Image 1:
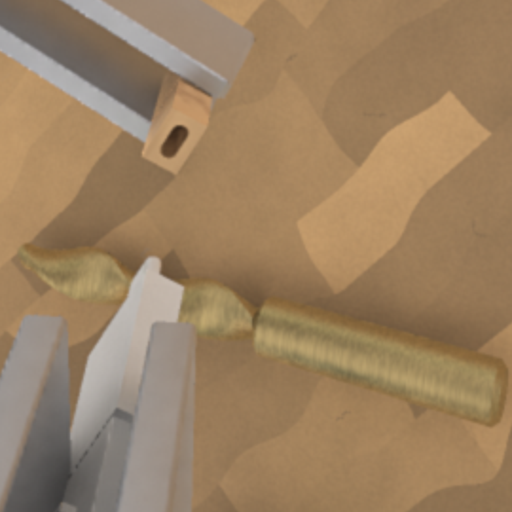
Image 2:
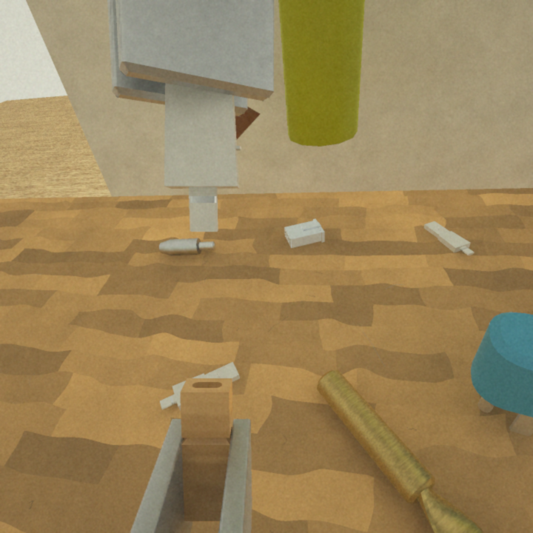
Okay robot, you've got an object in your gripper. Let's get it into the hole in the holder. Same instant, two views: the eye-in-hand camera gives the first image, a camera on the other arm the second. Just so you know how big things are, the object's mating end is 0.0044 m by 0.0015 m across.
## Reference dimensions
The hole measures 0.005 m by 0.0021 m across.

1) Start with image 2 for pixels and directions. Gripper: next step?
It's lined up and straight, so push it straight in.

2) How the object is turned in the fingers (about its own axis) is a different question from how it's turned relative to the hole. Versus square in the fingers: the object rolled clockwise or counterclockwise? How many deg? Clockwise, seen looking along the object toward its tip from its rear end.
Clockwise, 28.5 deg

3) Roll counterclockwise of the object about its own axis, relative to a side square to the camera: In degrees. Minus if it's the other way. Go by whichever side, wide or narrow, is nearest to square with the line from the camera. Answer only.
-10.1
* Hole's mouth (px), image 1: (174, 141)
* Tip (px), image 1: (146, 273)
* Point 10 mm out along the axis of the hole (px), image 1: (164, 185)
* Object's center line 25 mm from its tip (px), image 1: (96, 503)
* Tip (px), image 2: (204, 231)
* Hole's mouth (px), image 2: (207, 384)
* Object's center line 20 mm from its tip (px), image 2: (200, 96)
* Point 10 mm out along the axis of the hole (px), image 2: (205, 326)
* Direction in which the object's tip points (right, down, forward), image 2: [0.00, 0.99, 0.13]
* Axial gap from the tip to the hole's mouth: 25.2 mm
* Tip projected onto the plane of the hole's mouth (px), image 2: (207, 384)
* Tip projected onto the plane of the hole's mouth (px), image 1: (175, 142)
